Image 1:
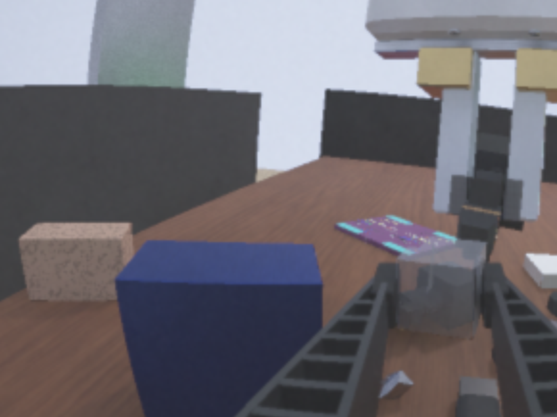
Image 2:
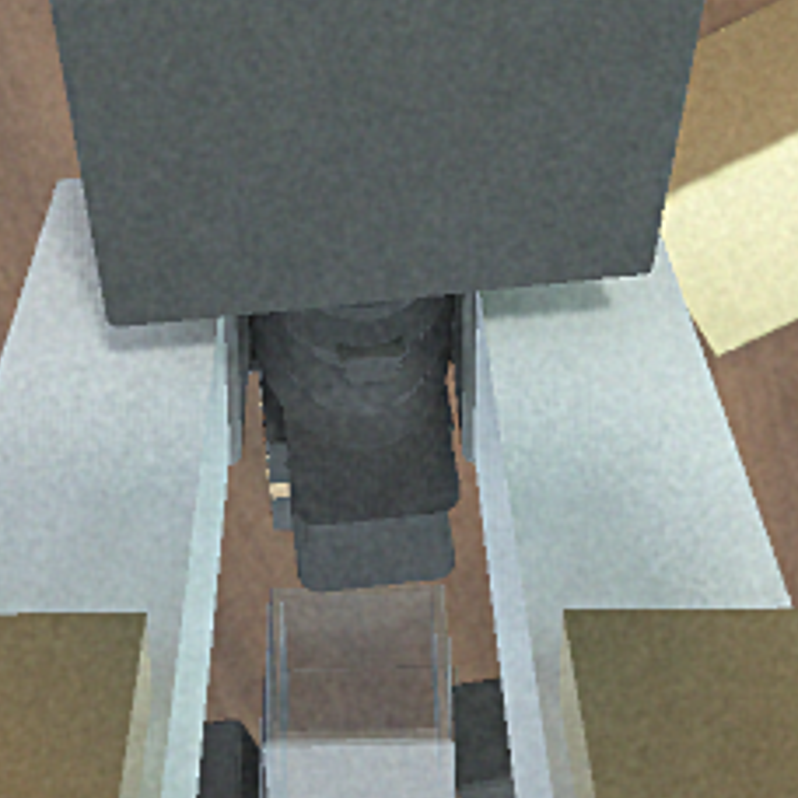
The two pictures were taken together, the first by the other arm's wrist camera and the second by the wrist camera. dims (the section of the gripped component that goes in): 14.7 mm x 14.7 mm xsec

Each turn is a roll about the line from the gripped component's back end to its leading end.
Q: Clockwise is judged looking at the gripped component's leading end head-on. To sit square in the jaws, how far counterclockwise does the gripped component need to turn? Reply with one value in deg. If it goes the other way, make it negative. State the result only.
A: 6
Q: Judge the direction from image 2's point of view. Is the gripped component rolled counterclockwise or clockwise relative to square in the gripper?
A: Counterclockwise
